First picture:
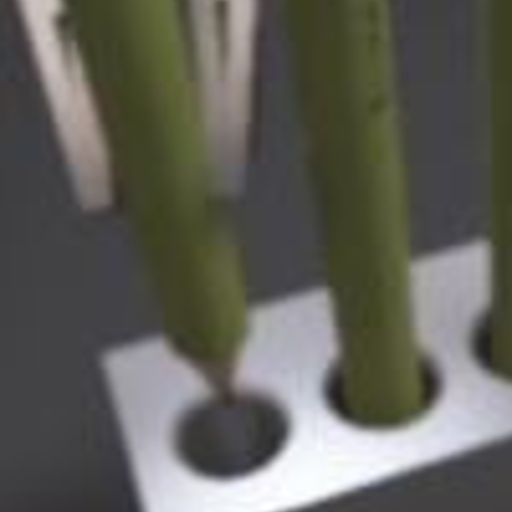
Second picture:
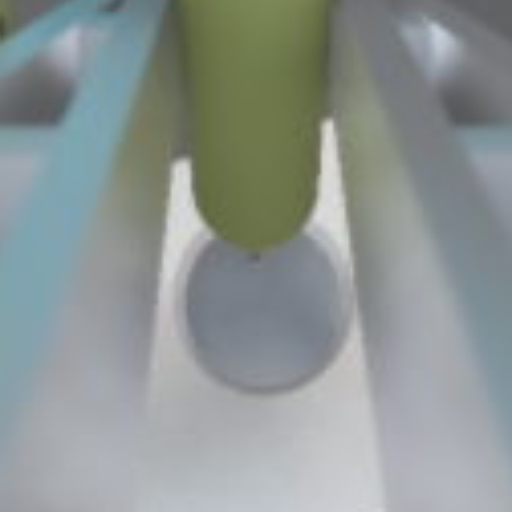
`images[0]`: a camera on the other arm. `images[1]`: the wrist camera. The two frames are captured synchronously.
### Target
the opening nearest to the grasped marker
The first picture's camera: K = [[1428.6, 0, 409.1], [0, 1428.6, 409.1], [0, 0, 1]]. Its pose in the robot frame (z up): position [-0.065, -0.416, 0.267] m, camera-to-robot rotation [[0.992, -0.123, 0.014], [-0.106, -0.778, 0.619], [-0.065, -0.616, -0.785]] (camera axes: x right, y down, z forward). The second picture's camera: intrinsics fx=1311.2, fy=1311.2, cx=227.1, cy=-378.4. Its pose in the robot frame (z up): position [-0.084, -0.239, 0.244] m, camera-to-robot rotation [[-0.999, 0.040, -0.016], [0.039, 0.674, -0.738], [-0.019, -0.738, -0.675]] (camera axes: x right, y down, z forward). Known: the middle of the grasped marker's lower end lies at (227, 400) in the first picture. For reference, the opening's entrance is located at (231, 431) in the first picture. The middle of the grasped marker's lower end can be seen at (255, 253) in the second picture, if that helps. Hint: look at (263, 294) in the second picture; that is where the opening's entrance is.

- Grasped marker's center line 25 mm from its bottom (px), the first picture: (193, 276)
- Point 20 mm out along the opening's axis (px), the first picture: (206, 339)
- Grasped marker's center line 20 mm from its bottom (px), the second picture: (255, 155)
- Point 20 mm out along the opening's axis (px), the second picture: (263, 206)
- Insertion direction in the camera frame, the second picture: [0.02, 0.74, 0.67]
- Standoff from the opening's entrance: 8 mm
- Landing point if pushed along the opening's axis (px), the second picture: (255, 286)
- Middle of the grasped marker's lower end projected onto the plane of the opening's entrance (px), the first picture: (236, 434)

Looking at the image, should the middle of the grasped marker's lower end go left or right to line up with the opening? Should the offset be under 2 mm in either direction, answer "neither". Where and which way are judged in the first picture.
neither

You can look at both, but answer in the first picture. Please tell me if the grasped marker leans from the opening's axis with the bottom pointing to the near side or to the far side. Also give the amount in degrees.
0°
